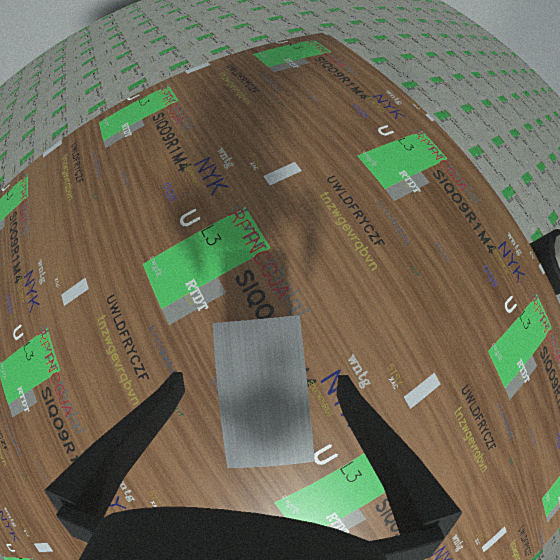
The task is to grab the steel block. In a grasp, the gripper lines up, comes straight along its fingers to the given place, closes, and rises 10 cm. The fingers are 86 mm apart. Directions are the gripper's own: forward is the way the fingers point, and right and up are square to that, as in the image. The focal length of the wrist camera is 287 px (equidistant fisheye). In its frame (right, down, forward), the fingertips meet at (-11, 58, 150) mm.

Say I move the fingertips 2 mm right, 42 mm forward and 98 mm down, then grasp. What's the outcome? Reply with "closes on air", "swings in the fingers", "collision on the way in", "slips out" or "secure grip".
closes on air
